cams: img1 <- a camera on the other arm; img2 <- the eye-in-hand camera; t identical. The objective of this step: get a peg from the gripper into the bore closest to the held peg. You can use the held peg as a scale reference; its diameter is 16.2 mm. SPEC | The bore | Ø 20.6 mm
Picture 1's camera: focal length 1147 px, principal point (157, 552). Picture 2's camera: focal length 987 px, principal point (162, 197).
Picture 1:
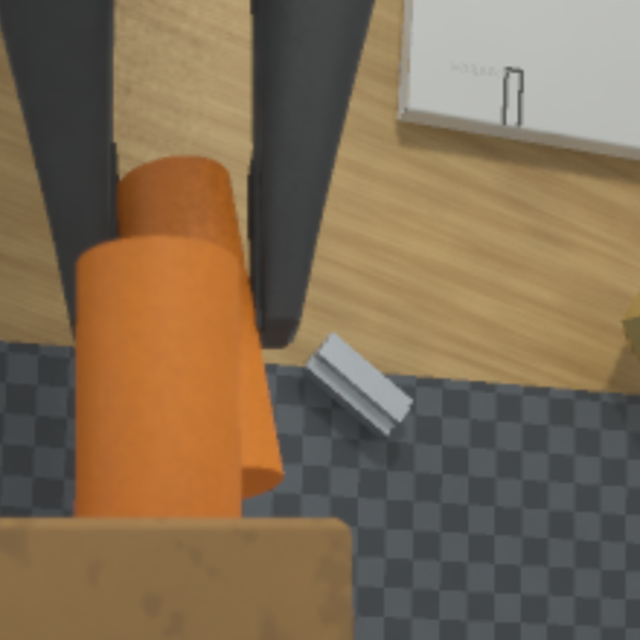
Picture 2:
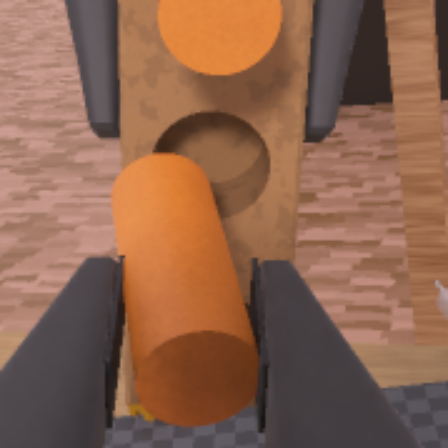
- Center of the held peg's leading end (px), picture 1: (221, 487)
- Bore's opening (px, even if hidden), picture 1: (157, 577)
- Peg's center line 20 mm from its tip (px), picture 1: (197, 343)
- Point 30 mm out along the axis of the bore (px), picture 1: (157, 346)
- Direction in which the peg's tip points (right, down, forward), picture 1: [0.15, 0.96, -0.22]
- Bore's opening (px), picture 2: (210, 167)
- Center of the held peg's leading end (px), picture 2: (161, 196)
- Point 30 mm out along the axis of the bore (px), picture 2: (212, 254)
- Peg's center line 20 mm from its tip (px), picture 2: (176, 271)
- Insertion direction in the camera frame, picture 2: [0.03, -0.45, 0.89]
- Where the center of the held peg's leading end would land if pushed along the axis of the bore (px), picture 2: (163, 166)
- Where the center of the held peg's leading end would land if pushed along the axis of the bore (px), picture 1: (221, 577)
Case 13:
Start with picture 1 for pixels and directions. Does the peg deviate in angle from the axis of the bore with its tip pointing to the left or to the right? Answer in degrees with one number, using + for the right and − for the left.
9
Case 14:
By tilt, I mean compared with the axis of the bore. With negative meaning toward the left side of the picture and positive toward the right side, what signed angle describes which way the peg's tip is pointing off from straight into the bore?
+9°
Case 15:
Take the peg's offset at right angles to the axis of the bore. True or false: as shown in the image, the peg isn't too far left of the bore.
True
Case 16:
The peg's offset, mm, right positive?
8 mm
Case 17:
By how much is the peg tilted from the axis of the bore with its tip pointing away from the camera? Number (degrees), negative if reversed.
-6
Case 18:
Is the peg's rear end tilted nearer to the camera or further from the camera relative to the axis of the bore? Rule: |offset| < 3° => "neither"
Further
